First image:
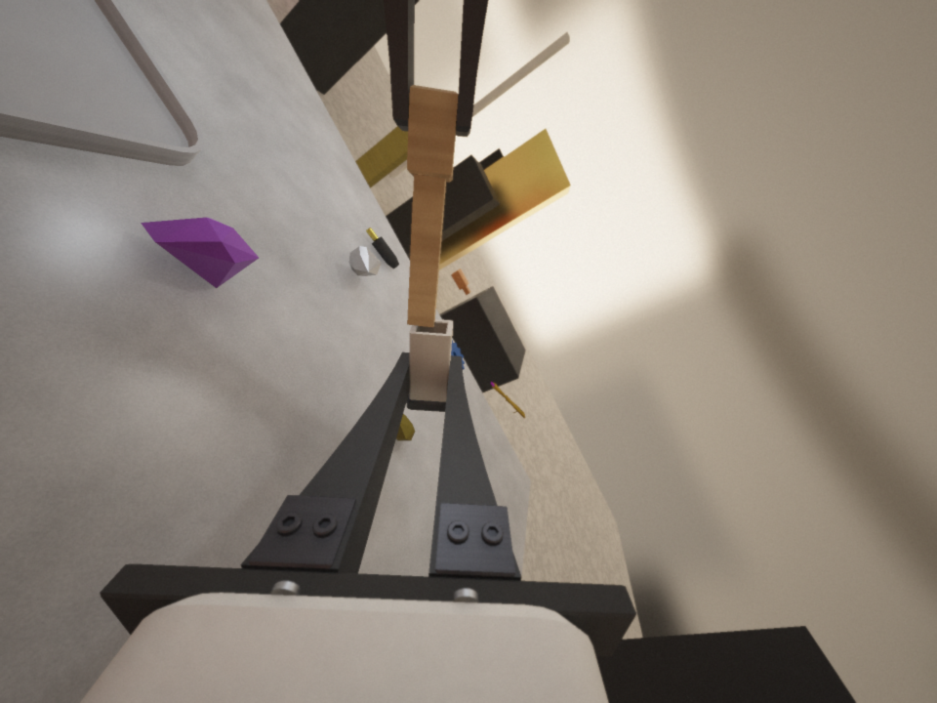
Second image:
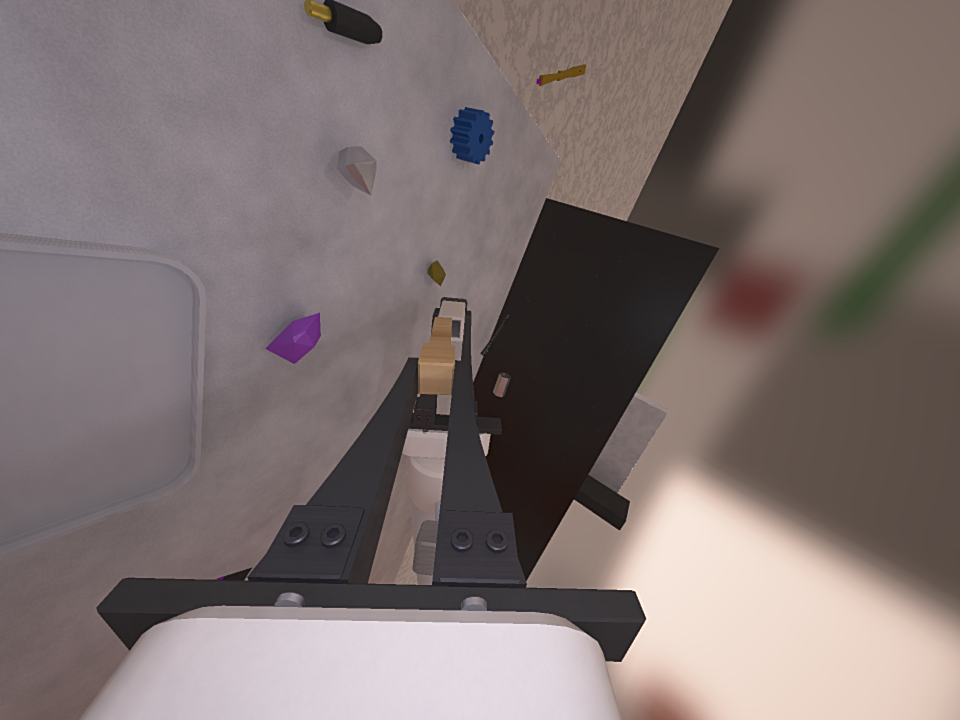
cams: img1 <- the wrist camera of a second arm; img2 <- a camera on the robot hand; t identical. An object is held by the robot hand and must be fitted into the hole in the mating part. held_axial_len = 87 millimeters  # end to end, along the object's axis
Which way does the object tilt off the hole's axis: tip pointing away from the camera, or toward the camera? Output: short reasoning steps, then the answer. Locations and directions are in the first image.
If it were straight, the object would be seen about 68° from end-on
It's seen about 72° from end-on
Its rear end leans 72 - 68 = 4° away from the camera, so its tip points toward the camera
=> Toward

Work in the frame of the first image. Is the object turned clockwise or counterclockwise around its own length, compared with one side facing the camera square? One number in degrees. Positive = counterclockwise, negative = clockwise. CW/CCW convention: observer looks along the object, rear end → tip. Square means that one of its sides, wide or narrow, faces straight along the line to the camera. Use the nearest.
-5

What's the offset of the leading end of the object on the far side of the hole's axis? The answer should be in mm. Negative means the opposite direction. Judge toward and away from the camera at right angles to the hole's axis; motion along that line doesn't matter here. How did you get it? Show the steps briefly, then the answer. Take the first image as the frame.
The first image: tip at [421, 322], hole at [432, 326]
The second image: tip at [443, 325], hole at [450, 328]
Let g be the gap along the axis, d the offset away from the first image's camera, and s the offset to the right in the first image
s ≈ -5.0 mm
In the first image it looks 1.9 mm out along the axis: 0.92 g + 0.39 d + 0.01 s = 1.9
In the second image it looks -1.5 mm out along the axis: 0.38 g - 0.91 d - 0.17 s = -1.5
Solving: g = 0.9 mm, d = 2.9 mm
=> 2.9

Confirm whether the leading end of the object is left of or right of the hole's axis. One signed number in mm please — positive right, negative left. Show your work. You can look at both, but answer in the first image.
Tip at [421, 322], hole at [432, 326]
Gap along the axis ≈ 0.8 mm
Pushed straight in, it lands at [421, 323]
Its miss has a component of 10.8 px left
Scale that way ≈ 2.15 px/mm
Offset = 10.8 / 2.15 = 5.0 mm
=> -5.0

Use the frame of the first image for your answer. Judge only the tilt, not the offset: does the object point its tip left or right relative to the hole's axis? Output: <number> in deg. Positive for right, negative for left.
-2

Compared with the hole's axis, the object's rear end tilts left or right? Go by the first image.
Right

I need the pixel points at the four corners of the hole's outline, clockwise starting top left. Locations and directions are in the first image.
[419, 320], [447, 322], [445, 333], [415, 331]

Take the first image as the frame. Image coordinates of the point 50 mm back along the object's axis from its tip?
[429, 206]

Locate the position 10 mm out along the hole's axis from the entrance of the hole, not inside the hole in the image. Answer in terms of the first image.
[433, 306]

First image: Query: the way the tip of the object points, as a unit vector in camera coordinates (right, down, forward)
[-0.12, 0.92, 0.38]

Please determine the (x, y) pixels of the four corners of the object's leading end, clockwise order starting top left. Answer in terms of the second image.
[435, 316], [452, 317], [451, 333], [434, 332]

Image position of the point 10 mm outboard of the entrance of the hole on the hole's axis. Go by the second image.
[449, 334]

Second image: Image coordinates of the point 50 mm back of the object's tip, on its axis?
[439, 350]

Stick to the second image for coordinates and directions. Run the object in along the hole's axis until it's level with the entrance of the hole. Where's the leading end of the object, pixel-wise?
[443, 324]

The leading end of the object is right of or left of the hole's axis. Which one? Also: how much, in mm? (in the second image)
Left, 5.5 mm

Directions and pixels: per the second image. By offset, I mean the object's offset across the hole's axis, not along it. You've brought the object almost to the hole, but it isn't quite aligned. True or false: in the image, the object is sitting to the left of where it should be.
True
